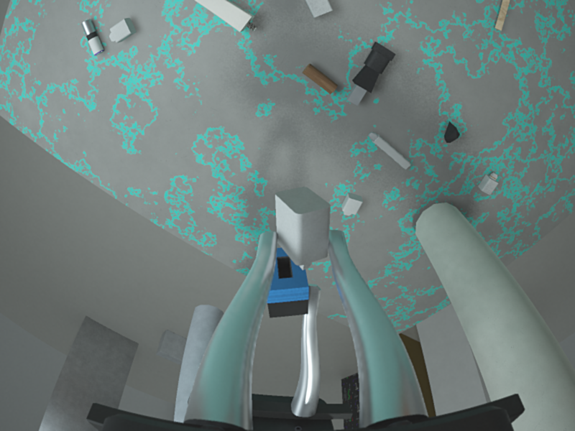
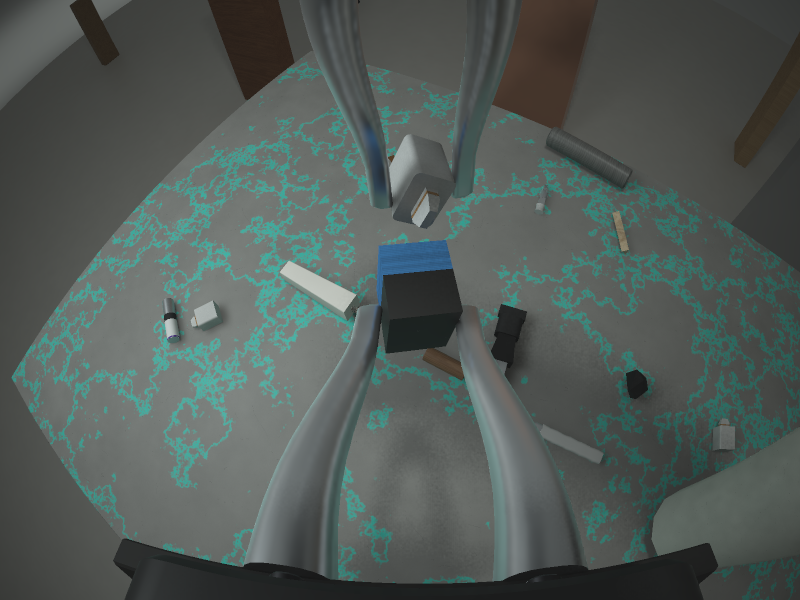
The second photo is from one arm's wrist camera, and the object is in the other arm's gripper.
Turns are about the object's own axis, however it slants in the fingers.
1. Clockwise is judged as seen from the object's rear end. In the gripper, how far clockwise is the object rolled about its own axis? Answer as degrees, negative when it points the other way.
-27
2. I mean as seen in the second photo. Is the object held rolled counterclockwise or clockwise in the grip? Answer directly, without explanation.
clockwise
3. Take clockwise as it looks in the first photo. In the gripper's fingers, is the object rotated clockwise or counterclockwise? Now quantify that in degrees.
counterclockwise, 27°
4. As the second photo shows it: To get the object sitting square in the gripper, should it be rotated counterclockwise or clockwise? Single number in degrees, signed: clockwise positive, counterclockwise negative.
-27
